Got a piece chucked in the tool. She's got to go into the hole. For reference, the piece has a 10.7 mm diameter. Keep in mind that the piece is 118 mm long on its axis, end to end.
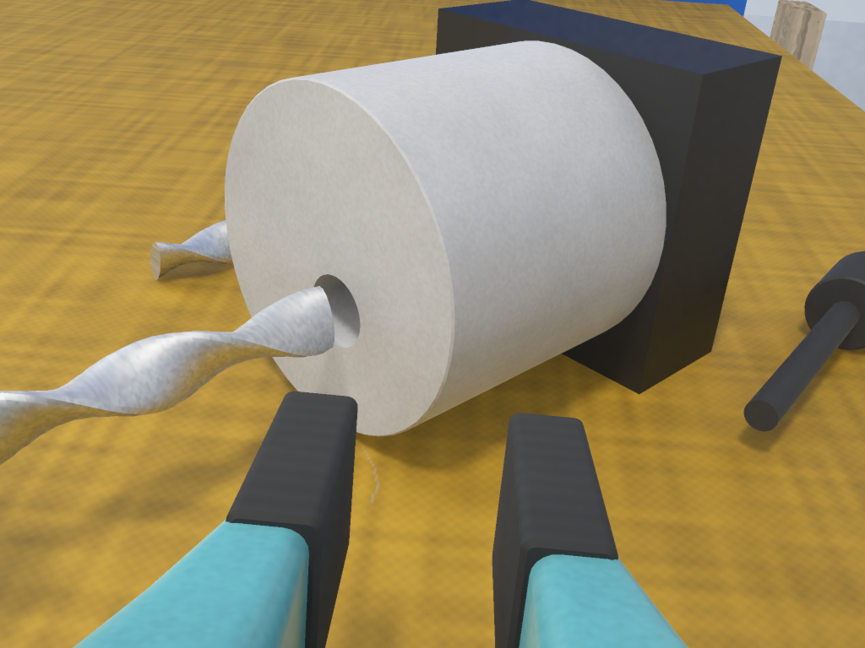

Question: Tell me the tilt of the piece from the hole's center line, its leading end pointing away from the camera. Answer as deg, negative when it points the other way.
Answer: -2.4

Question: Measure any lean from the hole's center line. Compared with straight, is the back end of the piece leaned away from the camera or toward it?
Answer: Away from the camera

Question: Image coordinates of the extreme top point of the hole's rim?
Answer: (322, 275)

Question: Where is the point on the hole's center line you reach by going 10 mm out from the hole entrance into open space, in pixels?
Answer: (286, 329)

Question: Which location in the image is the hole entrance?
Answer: (335, 311)

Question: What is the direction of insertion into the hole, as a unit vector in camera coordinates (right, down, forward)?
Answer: [0.72, -0.30, 0.62]

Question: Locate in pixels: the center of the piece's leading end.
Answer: (324, 317)

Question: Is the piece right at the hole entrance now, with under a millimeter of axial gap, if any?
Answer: no

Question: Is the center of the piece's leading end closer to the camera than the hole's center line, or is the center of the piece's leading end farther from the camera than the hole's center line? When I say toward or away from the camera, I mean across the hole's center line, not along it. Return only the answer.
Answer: closer

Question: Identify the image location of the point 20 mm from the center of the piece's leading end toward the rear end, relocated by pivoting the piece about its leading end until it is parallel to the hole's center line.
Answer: (216, 357)

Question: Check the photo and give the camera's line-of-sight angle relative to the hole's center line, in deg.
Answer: 57.0

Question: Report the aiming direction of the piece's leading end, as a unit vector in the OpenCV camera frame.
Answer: [0.76, -0.28, 0.59]

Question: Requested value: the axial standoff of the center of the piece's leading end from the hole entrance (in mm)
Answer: 5

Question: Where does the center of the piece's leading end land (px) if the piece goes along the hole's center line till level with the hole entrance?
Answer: (347, 309)
